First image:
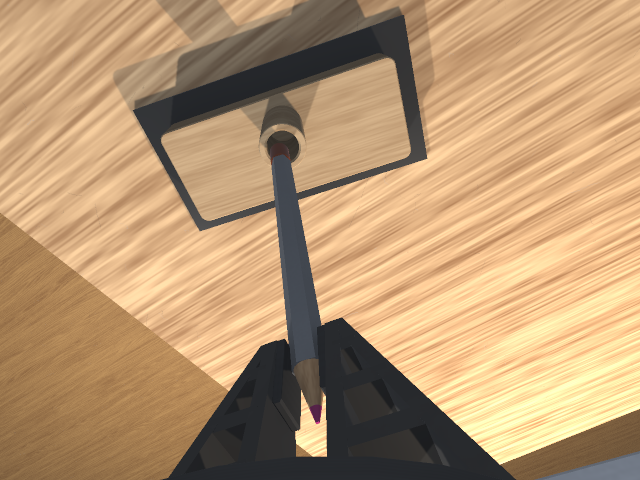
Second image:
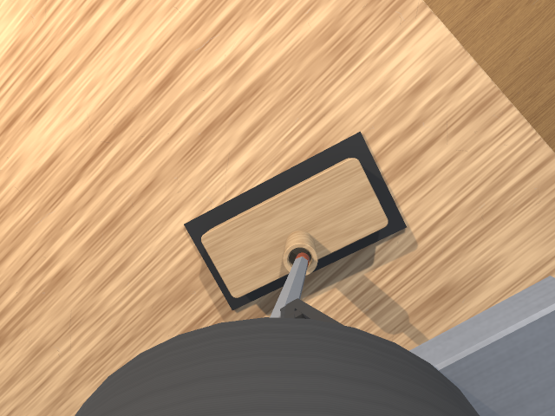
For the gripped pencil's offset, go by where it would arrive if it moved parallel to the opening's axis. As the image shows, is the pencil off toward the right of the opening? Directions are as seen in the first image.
No
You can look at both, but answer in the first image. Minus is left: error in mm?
-1.8 mm
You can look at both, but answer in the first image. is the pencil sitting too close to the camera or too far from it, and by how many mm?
too far from the camera, 1.2 mm
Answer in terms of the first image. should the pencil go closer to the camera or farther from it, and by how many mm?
closer to the camera, 1.2 mm
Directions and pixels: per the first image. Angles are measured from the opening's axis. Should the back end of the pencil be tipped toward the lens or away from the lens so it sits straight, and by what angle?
Toward the lens, 6°
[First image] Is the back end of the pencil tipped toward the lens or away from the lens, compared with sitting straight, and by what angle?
Away from the lens, 6°
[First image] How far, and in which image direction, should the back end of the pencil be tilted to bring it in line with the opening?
4° to the left
